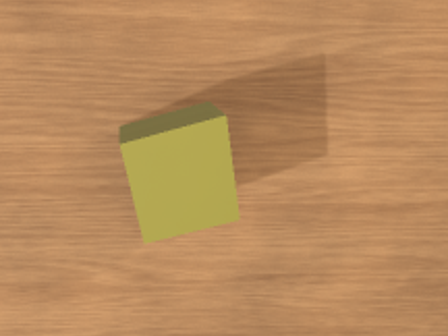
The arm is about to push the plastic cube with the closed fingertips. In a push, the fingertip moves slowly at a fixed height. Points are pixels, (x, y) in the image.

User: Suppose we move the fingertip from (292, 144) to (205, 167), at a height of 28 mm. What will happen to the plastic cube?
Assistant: It slides along with almost no turn.
